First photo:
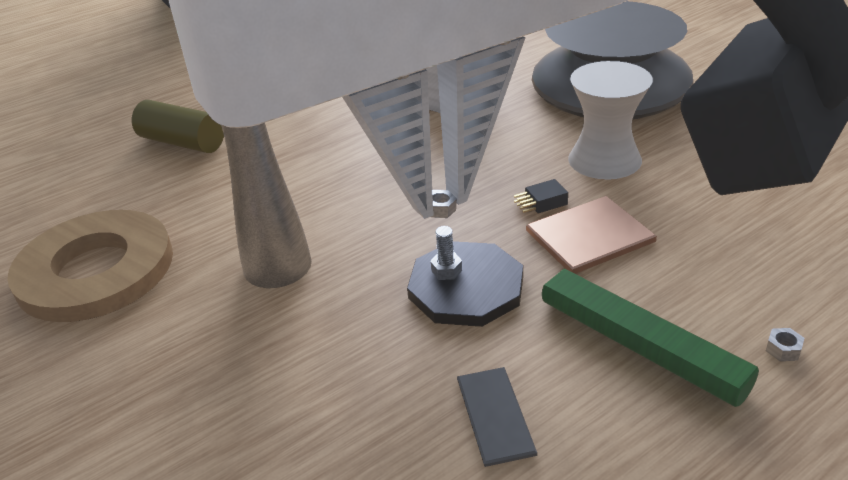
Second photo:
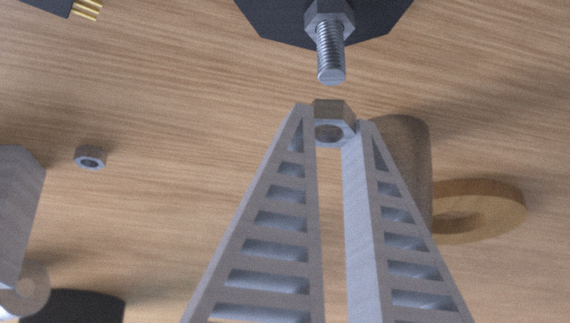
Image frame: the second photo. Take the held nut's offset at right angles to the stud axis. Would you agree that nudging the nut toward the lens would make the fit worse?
No
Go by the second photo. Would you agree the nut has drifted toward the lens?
No
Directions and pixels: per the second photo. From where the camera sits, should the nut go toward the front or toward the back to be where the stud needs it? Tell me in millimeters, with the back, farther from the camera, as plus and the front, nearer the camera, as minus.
-1.6 mm
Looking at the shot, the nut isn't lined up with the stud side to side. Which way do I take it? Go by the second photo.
Right
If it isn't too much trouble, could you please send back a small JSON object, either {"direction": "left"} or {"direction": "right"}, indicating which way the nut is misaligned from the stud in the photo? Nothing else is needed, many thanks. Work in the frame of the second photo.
{"direction": "left"}
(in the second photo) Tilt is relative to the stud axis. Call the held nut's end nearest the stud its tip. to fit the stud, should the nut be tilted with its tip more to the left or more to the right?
left
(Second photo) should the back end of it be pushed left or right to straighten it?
right
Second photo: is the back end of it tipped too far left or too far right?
left
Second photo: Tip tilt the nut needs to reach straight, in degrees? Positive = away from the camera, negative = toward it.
-4°
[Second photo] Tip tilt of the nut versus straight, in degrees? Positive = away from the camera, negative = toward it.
+4°
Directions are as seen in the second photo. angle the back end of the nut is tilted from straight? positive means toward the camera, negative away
+4°
